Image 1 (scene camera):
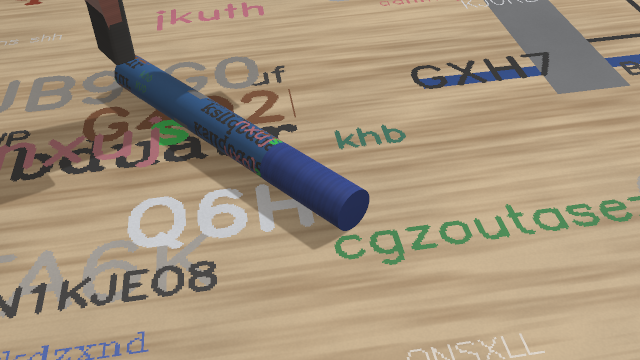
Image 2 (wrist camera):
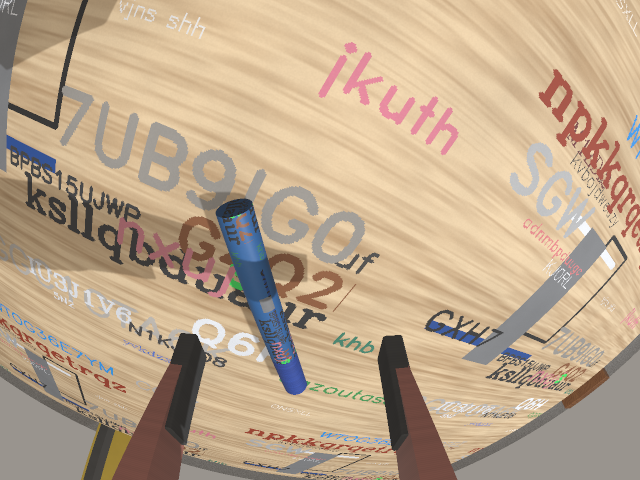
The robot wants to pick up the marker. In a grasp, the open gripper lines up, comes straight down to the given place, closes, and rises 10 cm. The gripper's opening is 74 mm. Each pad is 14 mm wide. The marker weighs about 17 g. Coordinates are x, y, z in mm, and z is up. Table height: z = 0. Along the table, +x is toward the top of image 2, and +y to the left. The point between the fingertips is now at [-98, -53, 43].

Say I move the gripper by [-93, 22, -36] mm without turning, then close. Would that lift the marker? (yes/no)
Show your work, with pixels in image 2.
Open fingertips: [220, 381] and [322, 384]
Their height above the table: 8 mm
Way in: clear.
The fingers overlap it by 9 mm from their tips.
Width at the pads: 15 mm
Once gripped, the pads press on it head-on.
Weight: about 17 g
Center of mass: [271, 322], 68 mm horizontally from the middle of where it's gripped
The pads can hold that.
Answer: yes
